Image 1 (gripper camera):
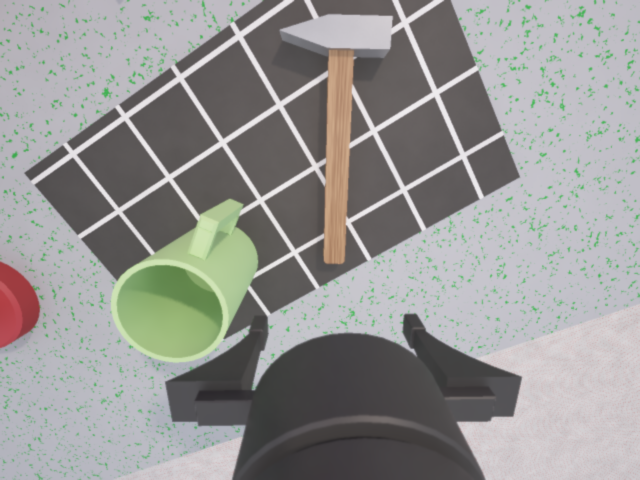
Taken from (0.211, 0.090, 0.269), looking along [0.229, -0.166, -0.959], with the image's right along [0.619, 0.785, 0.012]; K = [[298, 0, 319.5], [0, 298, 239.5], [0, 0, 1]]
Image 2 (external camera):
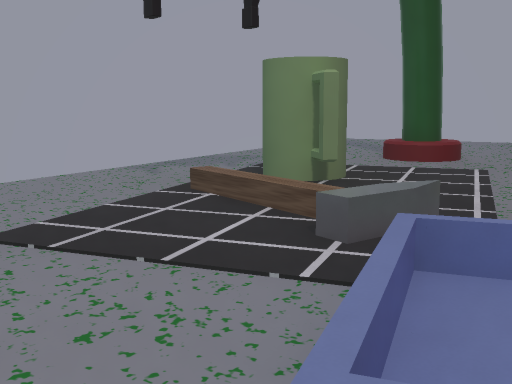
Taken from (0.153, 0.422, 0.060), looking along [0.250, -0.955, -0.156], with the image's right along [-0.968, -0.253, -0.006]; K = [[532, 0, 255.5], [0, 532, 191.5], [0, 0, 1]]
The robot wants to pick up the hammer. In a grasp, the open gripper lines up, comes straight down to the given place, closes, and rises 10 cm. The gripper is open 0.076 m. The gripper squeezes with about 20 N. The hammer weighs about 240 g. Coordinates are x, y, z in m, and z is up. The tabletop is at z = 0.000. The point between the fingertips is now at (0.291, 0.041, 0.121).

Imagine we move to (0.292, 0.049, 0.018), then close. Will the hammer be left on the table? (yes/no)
yes
